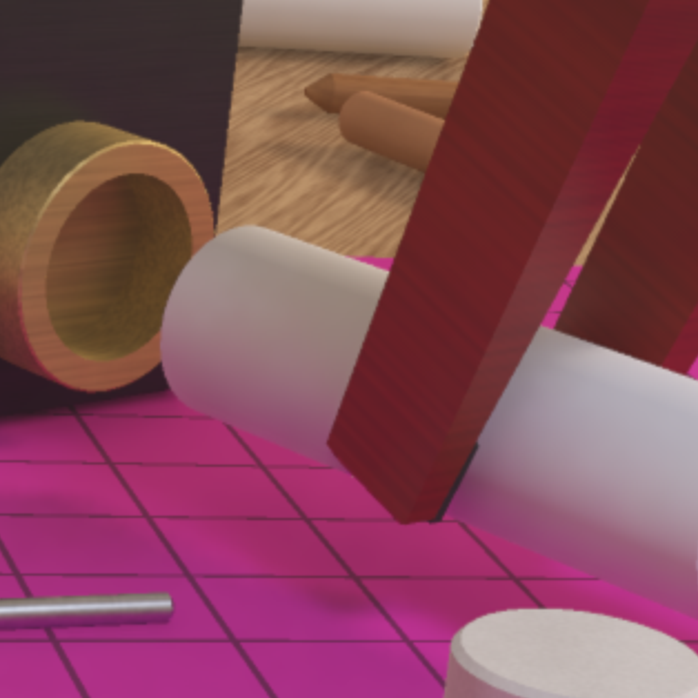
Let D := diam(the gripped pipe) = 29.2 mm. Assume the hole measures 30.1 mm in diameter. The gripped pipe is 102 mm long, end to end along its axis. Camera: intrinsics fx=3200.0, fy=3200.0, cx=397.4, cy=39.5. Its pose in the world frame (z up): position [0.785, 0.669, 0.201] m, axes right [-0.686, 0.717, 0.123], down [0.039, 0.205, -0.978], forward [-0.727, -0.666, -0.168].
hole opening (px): [120, 267]
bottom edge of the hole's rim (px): [85, 358]
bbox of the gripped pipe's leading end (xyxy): [160, 225, 302, 414]
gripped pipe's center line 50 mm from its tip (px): [478, 414]
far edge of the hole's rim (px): [183, 291]
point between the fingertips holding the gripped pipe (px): [472, 469]
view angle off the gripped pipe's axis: 47°
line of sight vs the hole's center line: 45°
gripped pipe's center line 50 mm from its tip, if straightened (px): [478, 414]
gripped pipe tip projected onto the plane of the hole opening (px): [120, 276]

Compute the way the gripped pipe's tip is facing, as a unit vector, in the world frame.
[0.00, -1.00, 0.00]

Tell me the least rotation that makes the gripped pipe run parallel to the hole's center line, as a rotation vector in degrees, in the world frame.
[0, 0, 0]

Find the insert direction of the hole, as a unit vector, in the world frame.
[0.00, -1.00, 0.00]
